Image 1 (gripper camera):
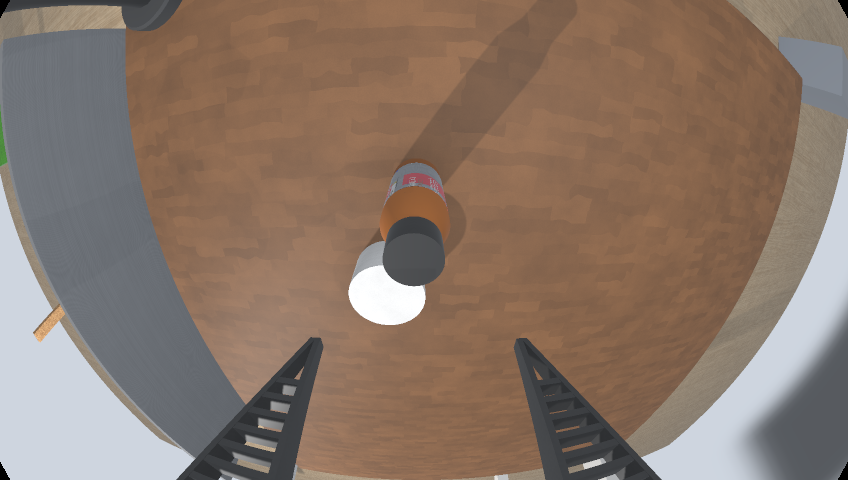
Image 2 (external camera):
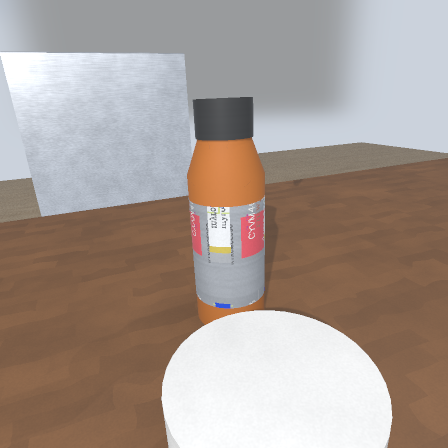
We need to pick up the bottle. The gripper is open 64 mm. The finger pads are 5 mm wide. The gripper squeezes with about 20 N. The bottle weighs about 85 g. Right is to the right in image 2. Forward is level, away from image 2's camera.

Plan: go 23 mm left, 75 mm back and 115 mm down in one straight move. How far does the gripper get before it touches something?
All the way
